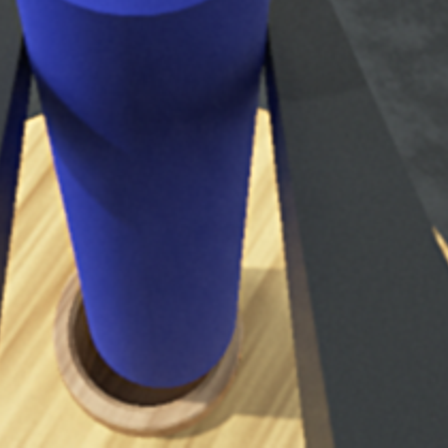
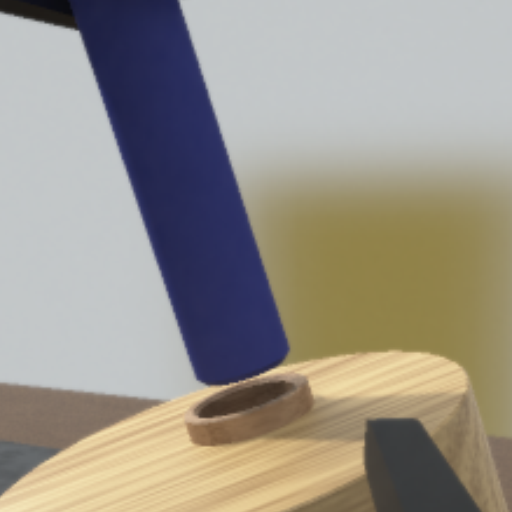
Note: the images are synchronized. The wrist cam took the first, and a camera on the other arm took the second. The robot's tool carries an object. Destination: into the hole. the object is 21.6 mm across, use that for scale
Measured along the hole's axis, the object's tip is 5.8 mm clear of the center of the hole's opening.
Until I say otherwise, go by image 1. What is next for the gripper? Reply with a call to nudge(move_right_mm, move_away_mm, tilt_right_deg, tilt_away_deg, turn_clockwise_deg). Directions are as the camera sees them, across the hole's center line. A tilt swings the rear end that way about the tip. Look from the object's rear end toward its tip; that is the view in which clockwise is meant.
nudge(-2.4, -0.2, 0, 0, 0)
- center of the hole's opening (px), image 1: [147, 327]
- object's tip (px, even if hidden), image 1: [162, 313]
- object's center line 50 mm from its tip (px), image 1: [155, 183]
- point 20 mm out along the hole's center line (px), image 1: [143, 285]
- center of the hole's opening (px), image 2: [244, 396]
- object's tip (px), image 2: [245, 370]
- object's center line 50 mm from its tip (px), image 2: [172, 150]
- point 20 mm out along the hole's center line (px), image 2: [216, 311]
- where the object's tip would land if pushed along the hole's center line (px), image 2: [253, 395]
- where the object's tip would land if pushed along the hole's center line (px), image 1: [163, 324]
